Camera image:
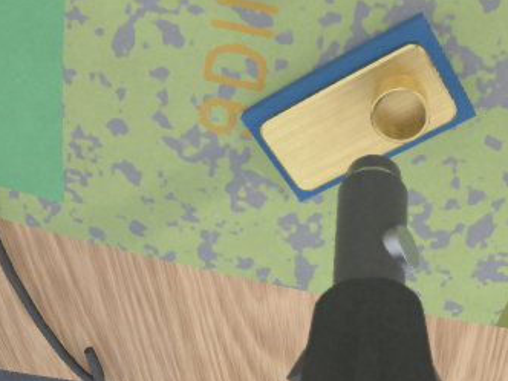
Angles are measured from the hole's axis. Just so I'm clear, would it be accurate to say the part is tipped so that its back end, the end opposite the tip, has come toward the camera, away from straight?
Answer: No

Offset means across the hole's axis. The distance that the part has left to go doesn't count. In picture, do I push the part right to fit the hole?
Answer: Yes

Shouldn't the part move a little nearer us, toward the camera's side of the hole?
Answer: Yes
